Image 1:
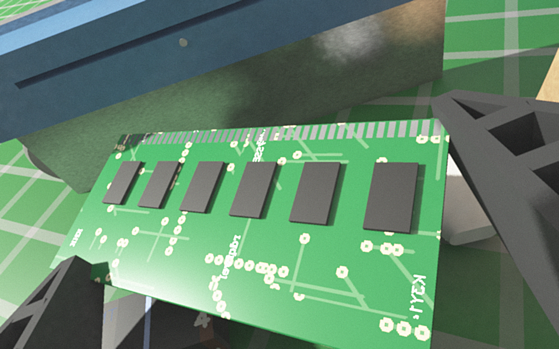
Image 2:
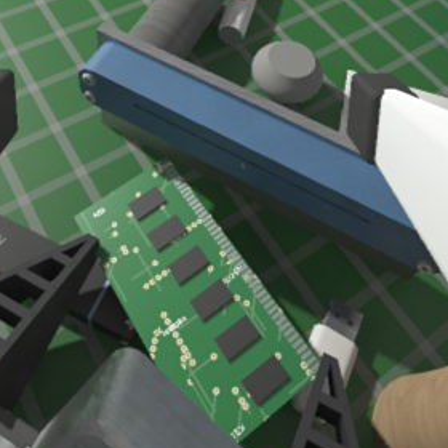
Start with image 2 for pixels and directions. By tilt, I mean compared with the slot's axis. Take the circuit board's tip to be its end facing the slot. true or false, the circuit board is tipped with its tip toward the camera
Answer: true

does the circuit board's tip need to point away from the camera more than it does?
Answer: yes

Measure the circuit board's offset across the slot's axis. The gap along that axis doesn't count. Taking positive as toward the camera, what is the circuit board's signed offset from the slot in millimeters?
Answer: -18.8 mm

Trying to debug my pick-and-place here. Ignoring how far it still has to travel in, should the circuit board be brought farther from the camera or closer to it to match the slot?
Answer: Closer

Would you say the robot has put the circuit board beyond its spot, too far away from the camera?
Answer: Yes

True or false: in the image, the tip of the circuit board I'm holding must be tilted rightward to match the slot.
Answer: False

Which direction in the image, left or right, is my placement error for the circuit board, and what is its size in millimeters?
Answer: Right, 10.5 mm
